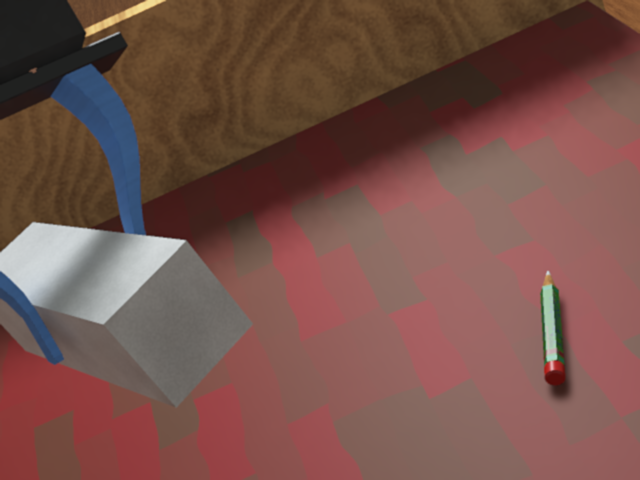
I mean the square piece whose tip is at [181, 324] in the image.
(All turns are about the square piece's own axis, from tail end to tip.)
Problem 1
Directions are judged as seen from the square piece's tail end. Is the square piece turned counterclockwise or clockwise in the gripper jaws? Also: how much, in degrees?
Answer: 16.1° clockwise
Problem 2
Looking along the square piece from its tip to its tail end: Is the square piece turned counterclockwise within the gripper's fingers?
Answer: Yes
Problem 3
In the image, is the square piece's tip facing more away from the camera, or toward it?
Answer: Toward
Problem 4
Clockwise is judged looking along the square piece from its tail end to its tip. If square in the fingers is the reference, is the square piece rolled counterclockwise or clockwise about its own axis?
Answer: Clockwise
